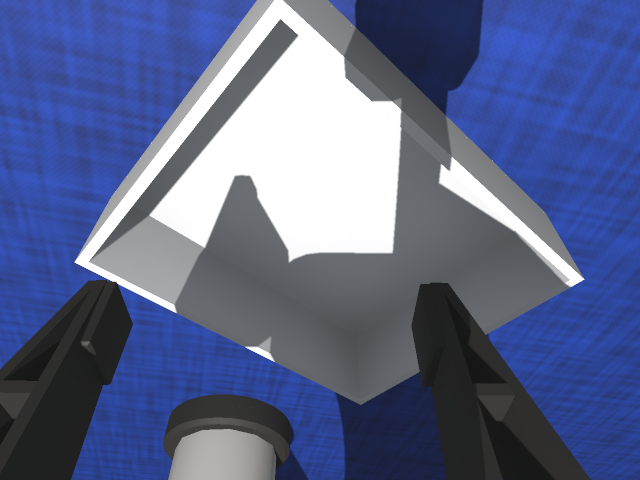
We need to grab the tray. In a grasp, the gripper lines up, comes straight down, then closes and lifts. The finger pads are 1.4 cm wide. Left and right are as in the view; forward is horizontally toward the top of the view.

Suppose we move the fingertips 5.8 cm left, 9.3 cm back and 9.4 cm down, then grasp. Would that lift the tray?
No

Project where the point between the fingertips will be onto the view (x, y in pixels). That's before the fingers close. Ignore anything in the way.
(181, 286)

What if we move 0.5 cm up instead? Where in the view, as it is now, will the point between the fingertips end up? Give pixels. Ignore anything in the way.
(269, 321)

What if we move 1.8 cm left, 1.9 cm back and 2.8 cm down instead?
(220, 275)

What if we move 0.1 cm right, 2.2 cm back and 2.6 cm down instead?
(285, 288)

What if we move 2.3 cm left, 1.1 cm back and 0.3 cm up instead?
(174, 347)

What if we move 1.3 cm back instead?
(274, 340)

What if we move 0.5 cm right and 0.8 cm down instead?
(296, 278)

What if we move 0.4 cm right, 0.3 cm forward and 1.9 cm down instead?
(290, 235)

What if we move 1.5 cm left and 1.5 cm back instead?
(212, 346)
